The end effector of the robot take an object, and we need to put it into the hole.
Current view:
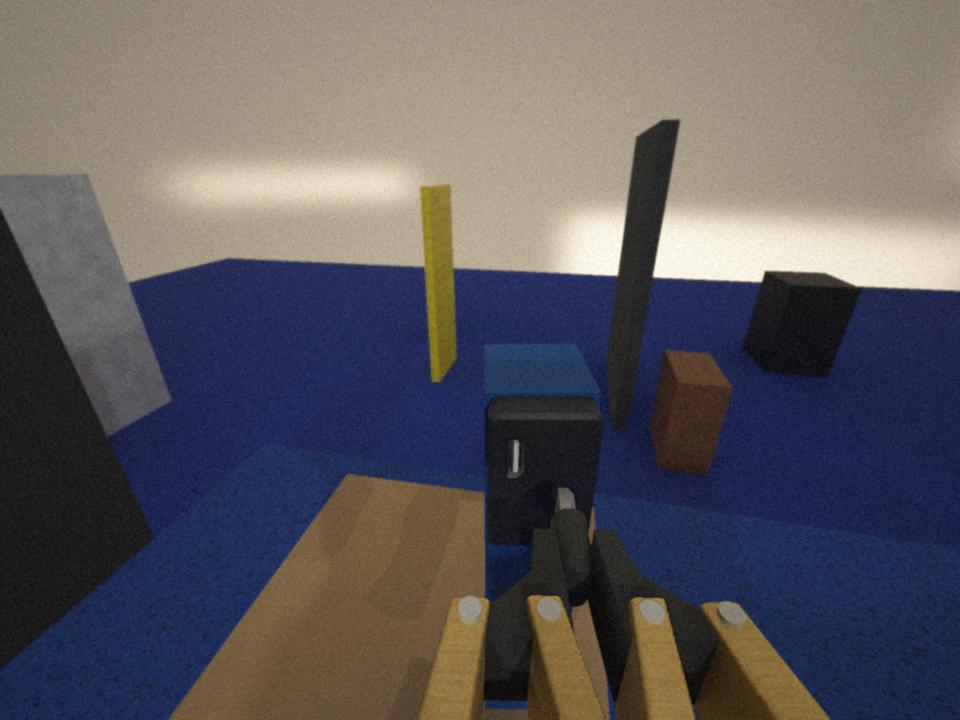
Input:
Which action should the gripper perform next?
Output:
Tilt the object's tail end 5° right, pivoting on its leading end. Shift the object 11.6 mm left and 10.6 mm to the near side. Then guide it straight in.
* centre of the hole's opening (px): (516, 459)
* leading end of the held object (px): (563, 505)
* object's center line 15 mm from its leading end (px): (569, 548)
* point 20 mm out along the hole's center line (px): (521, 507)
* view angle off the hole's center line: 39°
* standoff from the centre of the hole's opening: 10.7 mm
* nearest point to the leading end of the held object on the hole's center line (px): (518, 483)
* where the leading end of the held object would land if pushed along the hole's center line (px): (557, 480)
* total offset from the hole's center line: 15.8 mm
